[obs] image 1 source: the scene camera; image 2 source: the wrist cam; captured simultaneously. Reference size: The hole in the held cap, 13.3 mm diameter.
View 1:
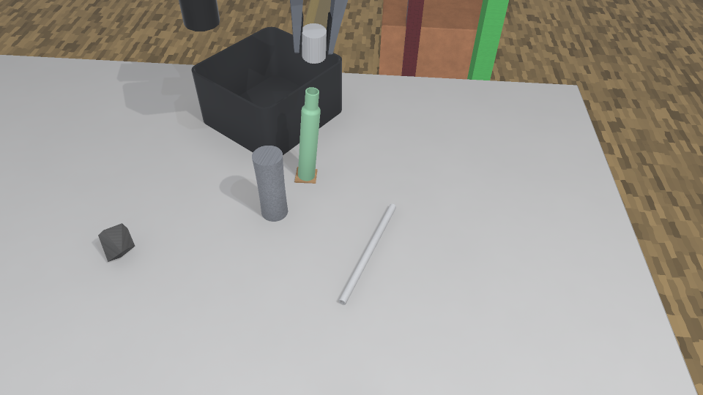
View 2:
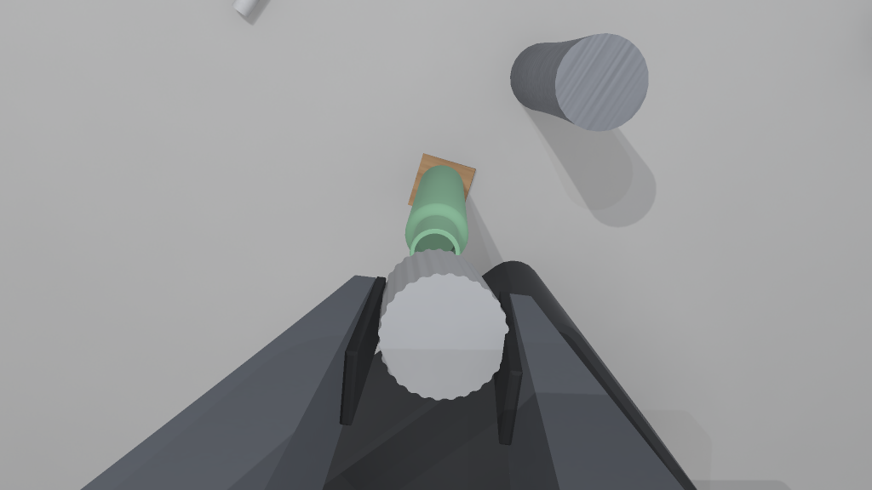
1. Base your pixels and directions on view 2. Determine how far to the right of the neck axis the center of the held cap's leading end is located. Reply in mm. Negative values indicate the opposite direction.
0.7
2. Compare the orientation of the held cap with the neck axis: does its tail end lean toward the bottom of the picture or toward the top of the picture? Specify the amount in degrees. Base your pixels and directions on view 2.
Up, 6 degrees
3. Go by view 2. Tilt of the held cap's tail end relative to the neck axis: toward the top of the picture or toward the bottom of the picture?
Up
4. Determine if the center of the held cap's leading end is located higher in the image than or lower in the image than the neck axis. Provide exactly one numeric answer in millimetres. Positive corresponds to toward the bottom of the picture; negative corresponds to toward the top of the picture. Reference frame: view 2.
-0.2
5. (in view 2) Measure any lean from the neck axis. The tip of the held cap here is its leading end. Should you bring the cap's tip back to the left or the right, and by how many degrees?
The right, 5°
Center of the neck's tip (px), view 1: (312, 91)
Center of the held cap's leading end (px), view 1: (314, 55)
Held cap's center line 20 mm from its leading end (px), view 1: (314, 34)
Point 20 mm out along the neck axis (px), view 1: (313, 70)
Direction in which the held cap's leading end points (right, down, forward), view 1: [-0.06, 0.60, 0.80]
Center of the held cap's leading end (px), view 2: (434, 300)
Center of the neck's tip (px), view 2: (434, 253)
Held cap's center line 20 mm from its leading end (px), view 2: (442, 331)
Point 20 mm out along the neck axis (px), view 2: (432, 279)
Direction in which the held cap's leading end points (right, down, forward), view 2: [-0.06, -0.15, 0.99]
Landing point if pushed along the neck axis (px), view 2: (438, 253)
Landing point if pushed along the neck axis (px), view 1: (311, 91)
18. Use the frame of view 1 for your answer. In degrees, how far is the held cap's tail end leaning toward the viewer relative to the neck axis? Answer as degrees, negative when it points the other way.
7
